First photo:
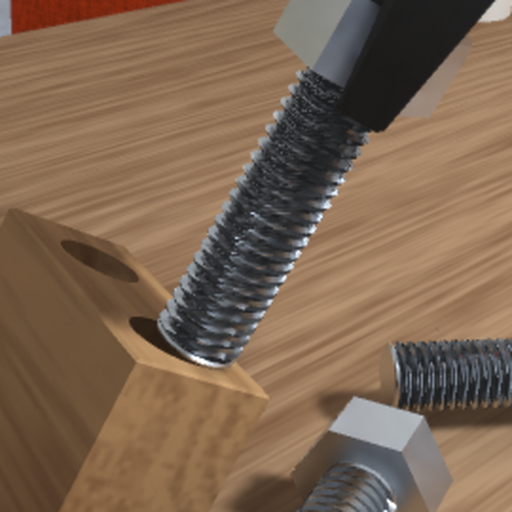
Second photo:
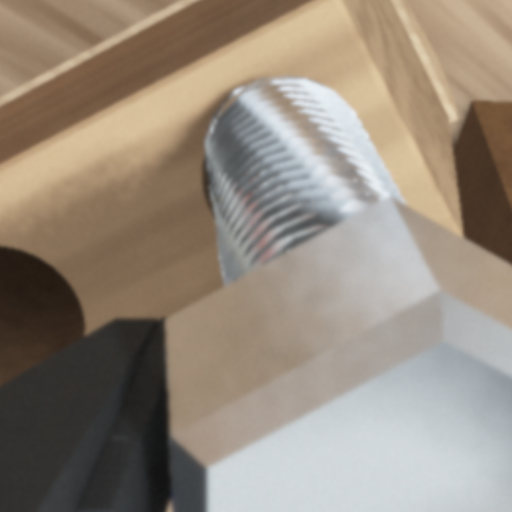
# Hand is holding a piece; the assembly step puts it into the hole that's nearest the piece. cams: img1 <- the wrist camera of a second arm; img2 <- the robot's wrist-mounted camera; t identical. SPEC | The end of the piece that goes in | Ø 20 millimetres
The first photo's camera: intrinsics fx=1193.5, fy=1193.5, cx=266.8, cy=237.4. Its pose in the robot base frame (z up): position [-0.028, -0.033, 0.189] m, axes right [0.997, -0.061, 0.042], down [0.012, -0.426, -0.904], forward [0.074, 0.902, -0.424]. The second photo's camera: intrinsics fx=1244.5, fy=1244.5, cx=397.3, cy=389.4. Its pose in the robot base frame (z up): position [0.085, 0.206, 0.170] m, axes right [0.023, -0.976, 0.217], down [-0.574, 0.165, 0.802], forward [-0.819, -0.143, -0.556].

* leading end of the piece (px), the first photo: [195, 343]
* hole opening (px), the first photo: [173, 341]
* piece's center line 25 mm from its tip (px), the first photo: [249, 250]
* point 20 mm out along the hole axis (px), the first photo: [214, 261]
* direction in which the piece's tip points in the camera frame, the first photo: [-0.48, 0.82, 0.33]
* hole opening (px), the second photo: [286, 181]
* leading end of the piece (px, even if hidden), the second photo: [284, 151]
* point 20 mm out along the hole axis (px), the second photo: [272, 241]
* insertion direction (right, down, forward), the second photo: [0.00, -0.48, 0.88]
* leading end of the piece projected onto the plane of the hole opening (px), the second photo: [286, 147]
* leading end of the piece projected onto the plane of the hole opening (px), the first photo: [191, 350]
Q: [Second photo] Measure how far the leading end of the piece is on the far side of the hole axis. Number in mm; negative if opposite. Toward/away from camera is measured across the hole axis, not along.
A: -4
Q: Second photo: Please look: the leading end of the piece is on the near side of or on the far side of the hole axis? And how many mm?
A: 4 mm to the near side
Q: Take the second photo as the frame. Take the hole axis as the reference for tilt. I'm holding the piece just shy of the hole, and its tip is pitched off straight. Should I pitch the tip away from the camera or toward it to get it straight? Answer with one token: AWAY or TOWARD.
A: TOWARD
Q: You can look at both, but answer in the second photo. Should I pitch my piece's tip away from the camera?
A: No.
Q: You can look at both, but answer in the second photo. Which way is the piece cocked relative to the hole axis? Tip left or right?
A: left
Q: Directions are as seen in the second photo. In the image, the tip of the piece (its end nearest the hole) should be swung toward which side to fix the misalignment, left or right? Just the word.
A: right
